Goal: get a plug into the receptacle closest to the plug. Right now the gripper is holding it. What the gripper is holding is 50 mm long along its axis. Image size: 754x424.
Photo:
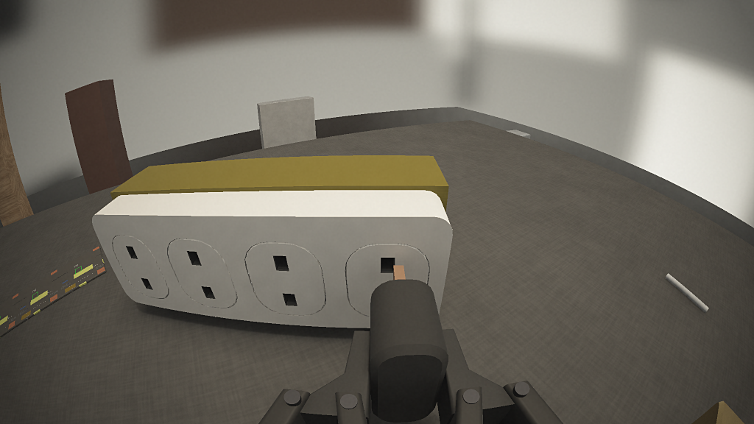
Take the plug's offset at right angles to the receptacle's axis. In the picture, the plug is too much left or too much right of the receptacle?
Too much right
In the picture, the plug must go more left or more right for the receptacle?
More left
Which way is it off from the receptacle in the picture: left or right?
Right
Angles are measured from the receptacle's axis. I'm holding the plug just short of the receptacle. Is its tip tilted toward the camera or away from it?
Away from the camera.
